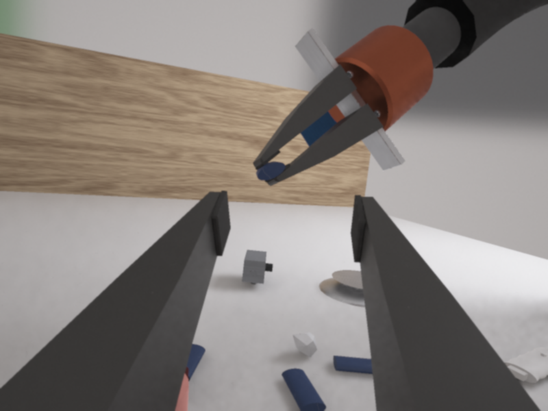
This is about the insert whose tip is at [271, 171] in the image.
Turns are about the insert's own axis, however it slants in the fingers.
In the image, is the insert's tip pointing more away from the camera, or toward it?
toward
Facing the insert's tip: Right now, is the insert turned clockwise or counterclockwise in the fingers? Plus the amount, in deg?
clockwise, 12°
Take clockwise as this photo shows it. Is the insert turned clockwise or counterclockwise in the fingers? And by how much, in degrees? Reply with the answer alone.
clockwise, 12°
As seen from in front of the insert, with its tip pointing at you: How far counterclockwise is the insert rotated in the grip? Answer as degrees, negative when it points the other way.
-12
